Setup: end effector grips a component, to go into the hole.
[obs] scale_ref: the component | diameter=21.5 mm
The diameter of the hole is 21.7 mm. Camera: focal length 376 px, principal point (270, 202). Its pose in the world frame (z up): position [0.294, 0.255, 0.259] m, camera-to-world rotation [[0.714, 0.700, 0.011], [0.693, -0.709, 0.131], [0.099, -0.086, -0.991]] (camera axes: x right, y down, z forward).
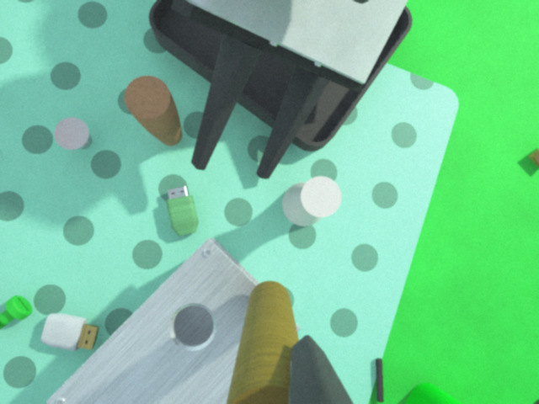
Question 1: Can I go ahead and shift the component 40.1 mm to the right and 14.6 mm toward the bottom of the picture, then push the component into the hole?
Not yet. That move goes the wrong way. Swing the component's back end 6° to the right and 5° toward the top of the picture, pivoting on its tip. Move the component 40.1 mm to the left and 14.6 mm toward the bottom of the picture. Then slide it straight in.
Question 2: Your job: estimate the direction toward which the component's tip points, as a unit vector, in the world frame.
[0.01, 0.13, -0.99]
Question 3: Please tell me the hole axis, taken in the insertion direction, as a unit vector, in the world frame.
[0.00, 0.00, -1.00]
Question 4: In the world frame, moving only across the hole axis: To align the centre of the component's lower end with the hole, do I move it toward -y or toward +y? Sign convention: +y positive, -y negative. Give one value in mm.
-38.4
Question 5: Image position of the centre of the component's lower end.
(269, 301)
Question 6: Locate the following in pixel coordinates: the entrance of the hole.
(193, 326)
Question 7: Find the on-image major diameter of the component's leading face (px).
41 px
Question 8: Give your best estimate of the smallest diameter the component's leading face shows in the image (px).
41 px
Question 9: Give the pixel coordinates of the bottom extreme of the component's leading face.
(269, 321)
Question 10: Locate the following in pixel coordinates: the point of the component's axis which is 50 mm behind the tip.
(269, 335)
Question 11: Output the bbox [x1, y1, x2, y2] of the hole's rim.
[172, 306, 213, 347]
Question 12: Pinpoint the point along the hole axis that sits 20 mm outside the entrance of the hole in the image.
(188, 336)
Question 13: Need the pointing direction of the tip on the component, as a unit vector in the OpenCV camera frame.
[0.00, 0.00, 1.00]
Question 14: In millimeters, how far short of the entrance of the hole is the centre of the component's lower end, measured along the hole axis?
Can't tell exactly when looking along the axis: about 0 to 17 mm. A look from the side would settle it.
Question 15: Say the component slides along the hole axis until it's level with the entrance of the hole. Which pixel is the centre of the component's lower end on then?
(267, 297)
